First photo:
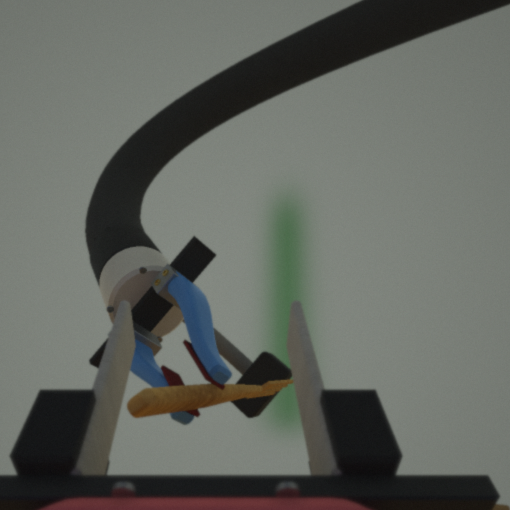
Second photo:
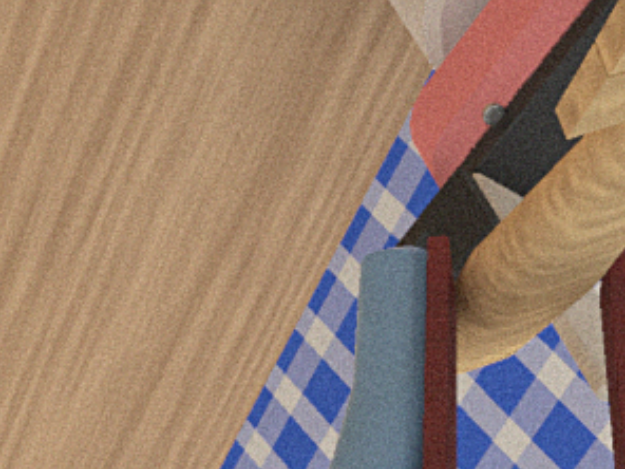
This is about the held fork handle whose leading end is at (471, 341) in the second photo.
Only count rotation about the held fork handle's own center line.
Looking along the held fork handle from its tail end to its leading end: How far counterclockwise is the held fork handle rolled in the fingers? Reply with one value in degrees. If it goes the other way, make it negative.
18.4

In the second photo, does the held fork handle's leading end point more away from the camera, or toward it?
away

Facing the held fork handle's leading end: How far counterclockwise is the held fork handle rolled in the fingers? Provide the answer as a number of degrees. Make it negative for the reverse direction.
-18.4
